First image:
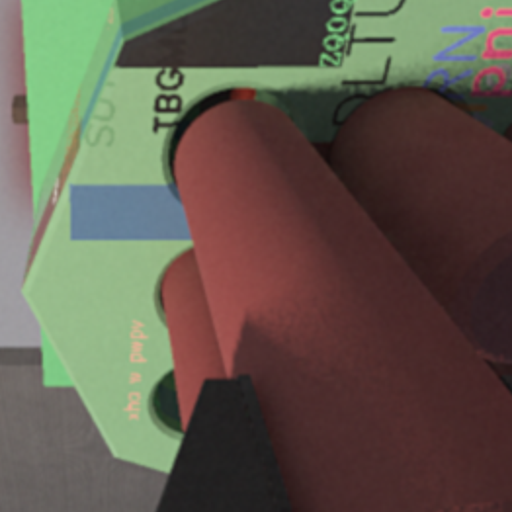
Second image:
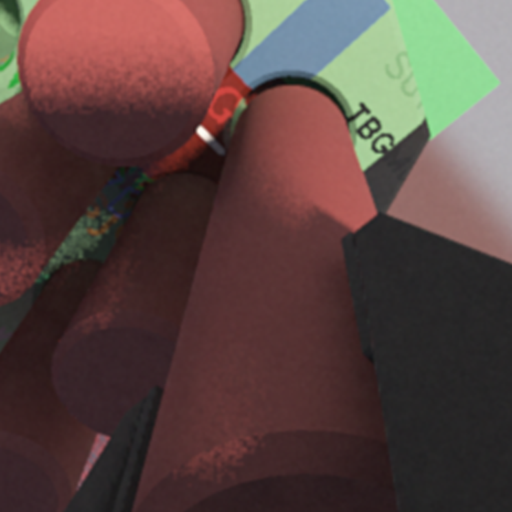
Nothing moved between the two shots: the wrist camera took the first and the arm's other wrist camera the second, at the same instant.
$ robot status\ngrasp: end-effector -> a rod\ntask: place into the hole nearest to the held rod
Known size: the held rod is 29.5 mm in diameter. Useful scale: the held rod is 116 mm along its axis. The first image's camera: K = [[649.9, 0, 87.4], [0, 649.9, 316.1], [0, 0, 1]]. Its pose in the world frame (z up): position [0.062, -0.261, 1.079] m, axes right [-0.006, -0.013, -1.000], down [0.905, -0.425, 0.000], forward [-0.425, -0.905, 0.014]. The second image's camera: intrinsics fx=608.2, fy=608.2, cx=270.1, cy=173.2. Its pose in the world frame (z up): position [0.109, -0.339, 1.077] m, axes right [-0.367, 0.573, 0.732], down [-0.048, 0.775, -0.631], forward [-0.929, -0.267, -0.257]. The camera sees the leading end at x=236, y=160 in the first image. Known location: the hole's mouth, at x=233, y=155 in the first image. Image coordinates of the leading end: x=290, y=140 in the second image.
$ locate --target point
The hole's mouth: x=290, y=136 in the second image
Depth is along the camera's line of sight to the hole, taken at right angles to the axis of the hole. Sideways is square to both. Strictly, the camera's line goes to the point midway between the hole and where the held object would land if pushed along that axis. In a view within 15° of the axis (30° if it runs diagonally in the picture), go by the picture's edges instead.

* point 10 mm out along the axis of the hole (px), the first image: x=241, y=170
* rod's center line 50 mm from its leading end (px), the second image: x=293, y=226
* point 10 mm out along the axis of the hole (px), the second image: x=290, y=148
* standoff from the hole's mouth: 3.6 mm
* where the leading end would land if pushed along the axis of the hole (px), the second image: x=290, y=136
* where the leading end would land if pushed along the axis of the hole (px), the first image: x=233, y=154
